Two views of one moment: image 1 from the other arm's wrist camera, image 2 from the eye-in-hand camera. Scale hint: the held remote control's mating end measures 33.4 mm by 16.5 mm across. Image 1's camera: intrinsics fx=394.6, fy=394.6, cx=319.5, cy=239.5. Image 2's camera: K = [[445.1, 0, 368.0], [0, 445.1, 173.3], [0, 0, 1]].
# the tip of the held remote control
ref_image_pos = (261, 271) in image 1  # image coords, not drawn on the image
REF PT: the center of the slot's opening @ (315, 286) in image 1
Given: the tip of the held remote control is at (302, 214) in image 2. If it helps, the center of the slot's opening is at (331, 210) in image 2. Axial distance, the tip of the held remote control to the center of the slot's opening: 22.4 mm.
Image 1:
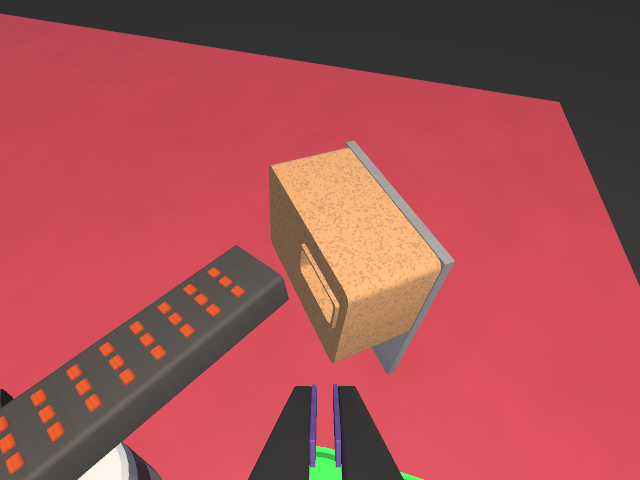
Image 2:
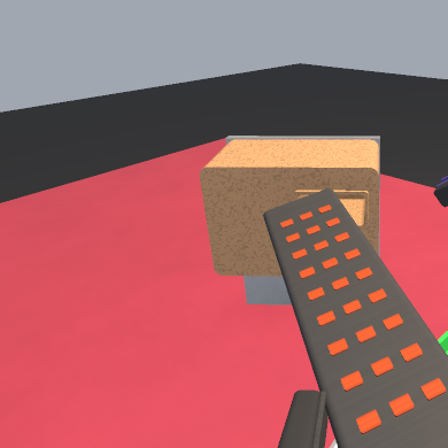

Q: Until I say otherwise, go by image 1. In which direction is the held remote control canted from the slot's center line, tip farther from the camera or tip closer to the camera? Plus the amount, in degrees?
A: farther, 10.5 degrees

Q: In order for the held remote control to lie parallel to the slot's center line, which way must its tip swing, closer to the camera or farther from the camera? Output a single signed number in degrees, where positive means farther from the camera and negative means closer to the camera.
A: -10.5

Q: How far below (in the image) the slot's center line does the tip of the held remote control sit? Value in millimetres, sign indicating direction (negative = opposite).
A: -14.0

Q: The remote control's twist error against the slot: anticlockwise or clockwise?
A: The twist error is anticlockwise.

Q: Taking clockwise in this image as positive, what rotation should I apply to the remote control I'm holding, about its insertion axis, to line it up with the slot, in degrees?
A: +12.5°

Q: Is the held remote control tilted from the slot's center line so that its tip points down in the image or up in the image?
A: up

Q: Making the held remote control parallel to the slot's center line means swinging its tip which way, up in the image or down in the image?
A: down

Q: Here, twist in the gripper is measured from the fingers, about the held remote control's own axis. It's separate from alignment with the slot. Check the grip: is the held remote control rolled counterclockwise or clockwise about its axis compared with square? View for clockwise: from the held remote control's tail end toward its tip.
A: counterclockwise
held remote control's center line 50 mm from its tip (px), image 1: (163, 347)
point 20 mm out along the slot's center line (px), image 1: (275, 300)
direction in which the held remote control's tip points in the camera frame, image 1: [0.68, -0.54, 0.49]
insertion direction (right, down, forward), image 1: [0.90, -0.28, 0.33]
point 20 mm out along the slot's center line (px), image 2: (327, 229)
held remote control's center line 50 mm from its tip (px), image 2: (333, 277)
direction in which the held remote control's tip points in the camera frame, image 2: [-0.35, -0.38, 0.86]
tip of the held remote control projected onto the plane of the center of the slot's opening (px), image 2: (309, 194)
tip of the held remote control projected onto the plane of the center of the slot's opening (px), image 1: (307, 257)
